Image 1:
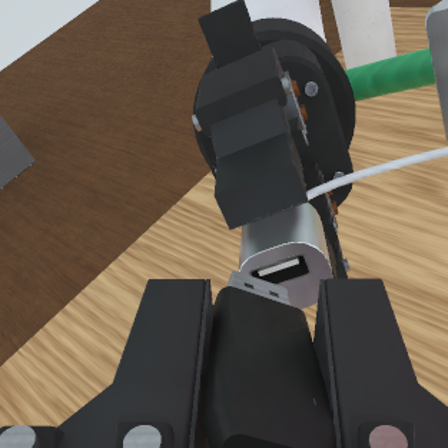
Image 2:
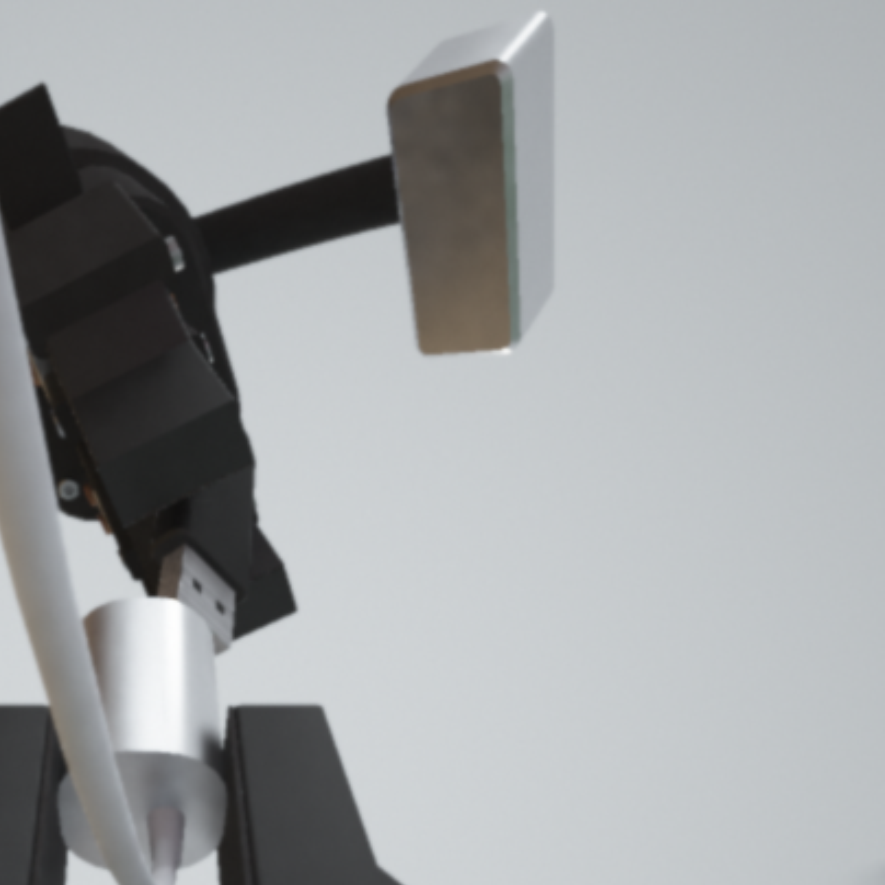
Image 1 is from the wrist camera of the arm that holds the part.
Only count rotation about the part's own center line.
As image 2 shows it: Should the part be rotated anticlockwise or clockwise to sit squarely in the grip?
Clockwise

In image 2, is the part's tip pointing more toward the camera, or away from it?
Toward

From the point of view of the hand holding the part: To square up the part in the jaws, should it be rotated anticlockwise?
Yes

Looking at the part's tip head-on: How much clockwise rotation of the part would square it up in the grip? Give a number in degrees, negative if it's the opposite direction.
21.4

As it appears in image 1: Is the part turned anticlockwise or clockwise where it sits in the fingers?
Clockwise
